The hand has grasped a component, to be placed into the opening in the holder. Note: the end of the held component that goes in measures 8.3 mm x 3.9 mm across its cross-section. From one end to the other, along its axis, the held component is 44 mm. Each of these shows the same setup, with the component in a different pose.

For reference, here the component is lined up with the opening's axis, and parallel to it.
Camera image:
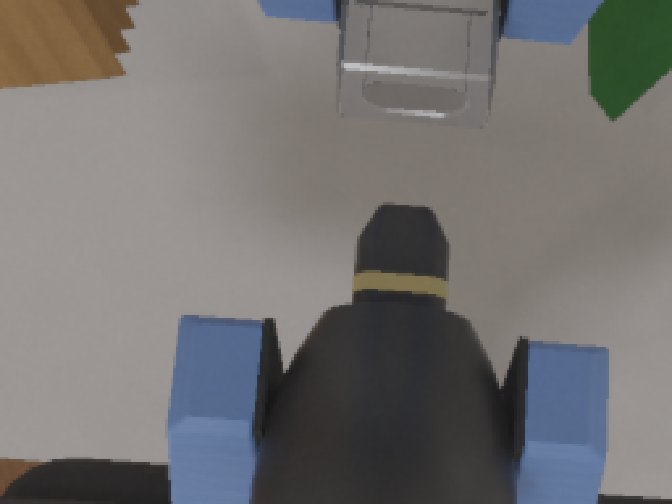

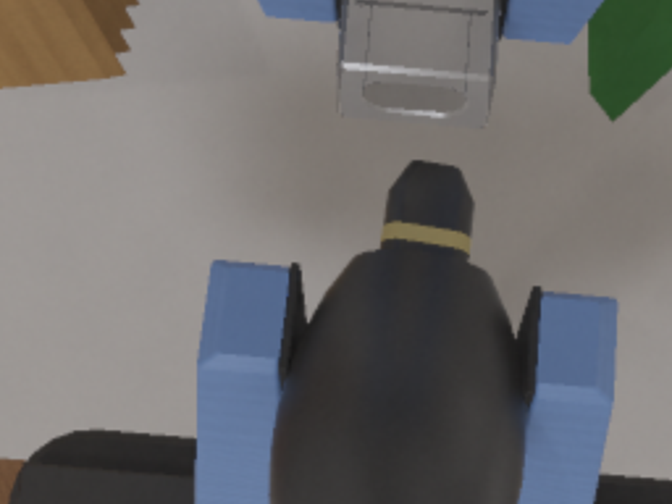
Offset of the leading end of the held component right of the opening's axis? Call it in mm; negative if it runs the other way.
2.4
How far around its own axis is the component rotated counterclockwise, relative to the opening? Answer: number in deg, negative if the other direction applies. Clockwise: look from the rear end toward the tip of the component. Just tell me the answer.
-5
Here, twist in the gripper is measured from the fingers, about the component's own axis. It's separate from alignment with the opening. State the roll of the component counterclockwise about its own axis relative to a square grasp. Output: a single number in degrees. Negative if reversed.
-5
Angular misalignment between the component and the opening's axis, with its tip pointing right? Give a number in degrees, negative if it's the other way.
3
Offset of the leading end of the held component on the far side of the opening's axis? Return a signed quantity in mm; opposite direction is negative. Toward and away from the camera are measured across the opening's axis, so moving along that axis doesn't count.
4.4
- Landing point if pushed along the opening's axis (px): [438, 124]

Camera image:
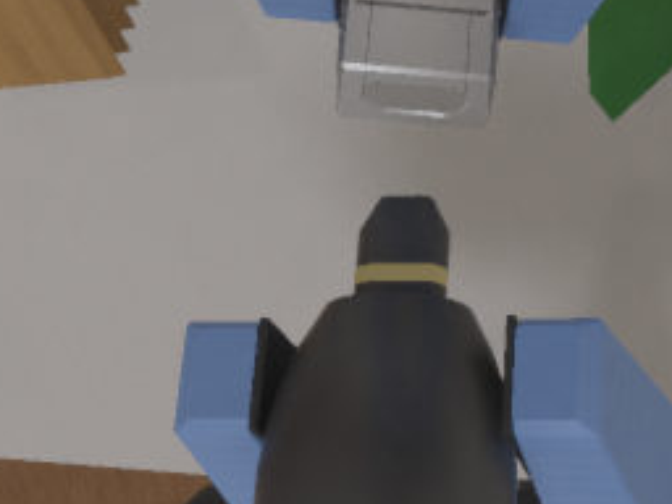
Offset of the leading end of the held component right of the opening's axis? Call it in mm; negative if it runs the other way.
0.0
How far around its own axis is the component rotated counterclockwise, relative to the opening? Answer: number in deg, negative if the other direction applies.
15
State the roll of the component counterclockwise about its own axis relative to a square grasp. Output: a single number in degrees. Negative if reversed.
0
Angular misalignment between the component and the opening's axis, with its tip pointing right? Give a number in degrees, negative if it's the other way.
0
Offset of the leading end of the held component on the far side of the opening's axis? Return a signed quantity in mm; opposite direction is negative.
0.0
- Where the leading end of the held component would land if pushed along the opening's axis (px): [414, 99]

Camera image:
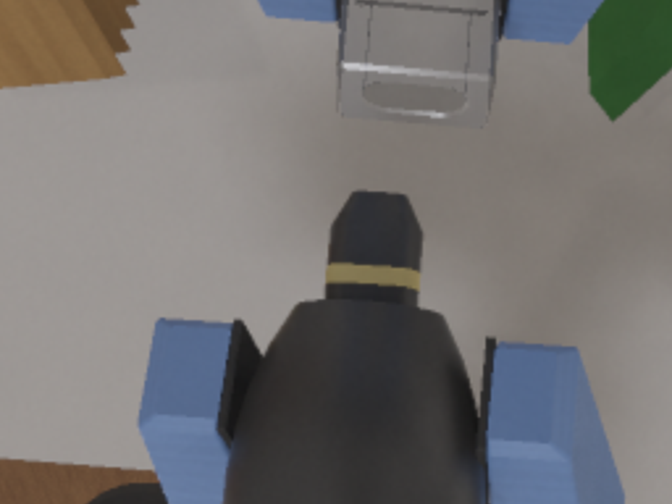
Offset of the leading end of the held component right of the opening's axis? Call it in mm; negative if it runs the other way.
-2.4
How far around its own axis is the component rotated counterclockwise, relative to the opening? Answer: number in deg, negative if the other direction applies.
5
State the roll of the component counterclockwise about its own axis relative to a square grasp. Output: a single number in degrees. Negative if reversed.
-3
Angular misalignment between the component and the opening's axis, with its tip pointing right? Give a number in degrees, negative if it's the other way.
0
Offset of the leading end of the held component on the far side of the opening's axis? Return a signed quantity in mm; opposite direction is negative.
-1.0
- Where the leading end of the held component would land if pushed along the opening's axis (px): [388, 91]

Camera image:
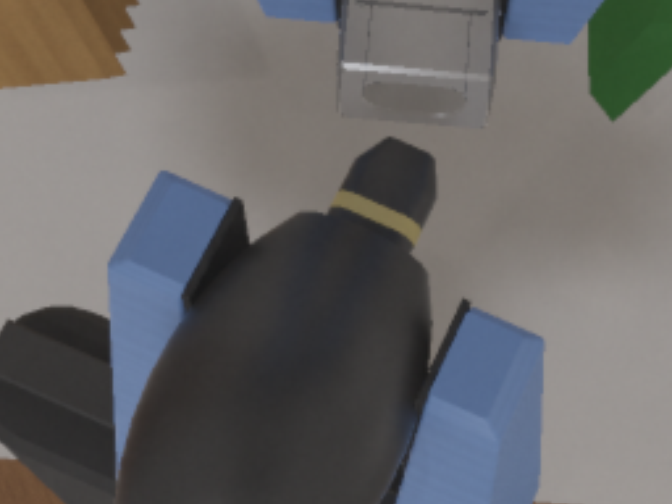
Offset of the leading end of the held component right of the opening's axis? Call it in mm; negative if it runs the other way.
0.0
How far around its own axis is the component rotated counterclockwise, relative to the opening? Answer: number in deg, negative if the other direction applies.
-1
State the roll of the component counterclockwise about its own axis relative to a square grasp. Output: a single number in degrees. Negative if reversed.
0
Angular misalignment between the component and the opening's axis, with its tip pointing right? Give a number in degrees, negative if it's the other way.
20
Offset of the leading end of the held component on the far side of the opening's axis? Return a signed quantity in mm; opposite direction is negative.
0.2
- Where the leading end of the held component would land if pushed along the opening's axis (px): [414, 101]

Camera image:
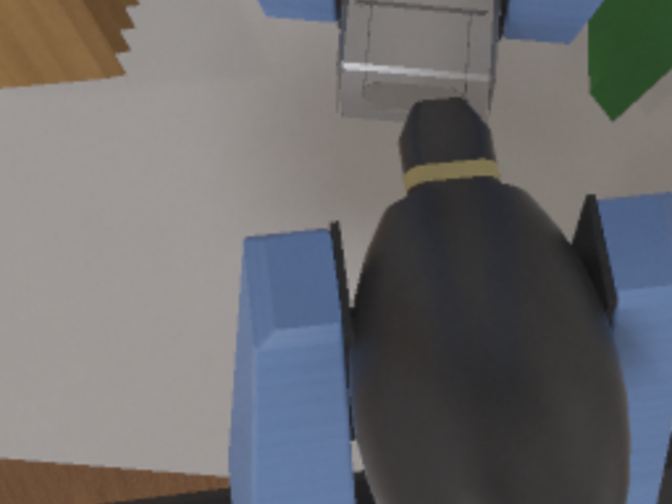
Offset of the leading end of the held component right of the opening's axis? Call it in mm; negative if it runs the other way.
2.3
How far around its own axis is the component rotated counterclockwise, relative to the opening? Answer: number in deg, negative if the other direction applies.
0
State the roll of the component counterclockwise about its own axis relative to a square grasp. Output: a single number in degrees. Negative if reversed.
0
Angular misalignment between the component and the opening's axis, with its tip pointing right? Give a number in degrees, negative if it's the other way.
-12
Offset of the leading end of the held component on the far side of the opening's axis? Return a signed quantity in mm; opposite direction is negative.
-4.2
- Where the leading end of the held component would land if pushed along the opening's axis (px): [441, 79]

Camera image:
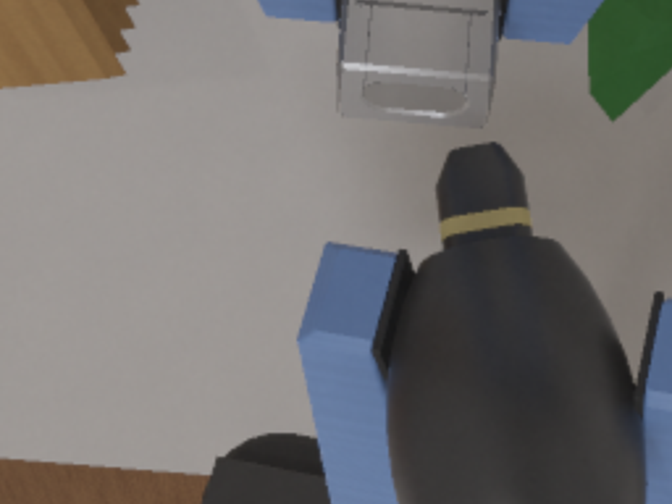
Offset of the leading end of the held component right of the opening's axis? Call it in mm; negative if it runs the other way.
5.9
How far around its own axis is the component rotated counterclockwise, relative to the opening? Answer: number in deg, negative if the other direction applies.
12
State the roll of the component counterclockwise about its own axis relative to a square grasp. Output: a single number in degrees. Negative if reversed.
0
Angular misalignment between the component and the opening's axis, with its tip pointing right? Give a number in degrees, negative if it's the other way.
-11
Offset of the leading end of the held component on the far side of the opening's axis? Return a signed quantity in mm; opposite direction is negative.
1.3
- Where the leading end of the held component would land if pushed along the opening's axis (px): [477, 111]

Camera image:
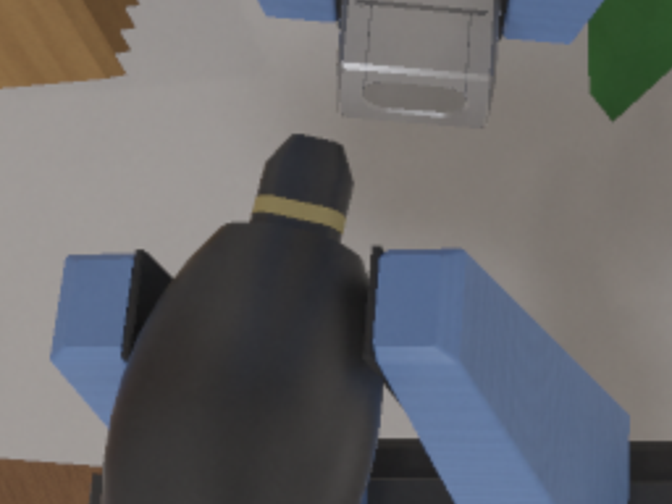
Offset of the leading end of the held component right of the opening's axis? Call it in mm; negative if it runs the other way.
-8.5
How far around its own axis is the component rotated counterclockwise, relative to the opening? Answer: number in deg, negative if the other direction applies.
-1
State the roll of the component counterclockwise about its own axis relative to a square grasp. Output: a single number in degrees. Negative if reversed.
-15
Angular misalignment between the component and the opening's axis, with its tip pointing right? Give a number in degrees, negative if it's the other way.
8
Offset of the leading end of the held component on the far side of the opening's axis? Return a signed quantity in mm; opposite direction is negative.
1.4
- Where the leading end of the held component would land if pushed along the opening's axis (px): [321, 97]
